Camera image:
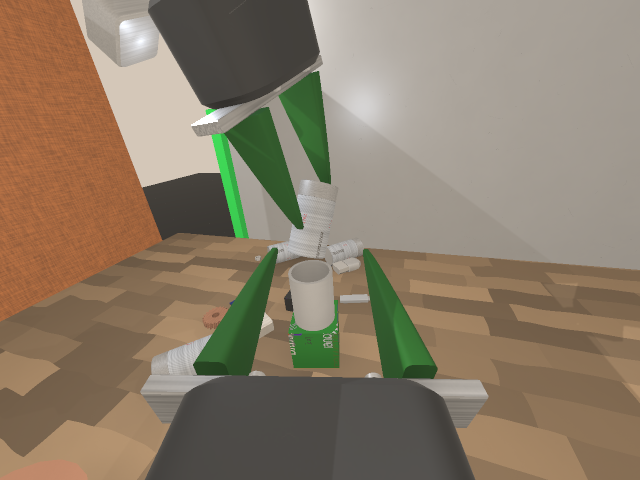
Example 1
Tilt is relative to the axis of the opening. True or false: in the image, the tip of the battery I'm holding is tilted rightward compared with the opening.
False
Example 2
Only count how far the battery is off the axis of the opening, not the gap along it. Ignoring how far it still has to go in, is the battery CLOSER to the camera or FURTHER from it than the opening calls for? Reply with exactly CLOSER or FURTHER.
FURTHER
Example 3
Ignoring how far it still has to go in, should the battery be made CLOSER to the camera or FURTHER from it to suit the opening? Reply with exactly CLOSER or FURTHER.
CLOSER
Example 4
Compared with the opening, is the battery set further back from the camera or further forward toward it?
Further back
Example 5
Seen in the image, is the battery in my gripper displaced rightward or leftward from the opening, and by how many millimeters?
Leftward, 2.0 mm
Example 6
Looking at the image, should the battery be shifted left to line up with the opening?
No
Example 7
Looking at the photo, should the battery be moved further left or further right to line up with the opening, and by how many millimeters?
Further right, 2.0 mm
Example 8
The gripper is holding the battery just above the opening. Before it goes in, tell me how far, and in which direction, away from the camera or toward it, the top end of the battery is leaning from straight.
18.7 degrees, away from the camera
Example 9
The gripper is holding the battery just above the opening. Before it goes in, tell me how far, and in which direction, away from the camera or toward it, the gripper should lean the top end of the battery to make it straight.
18.7 degrees, toward the camera
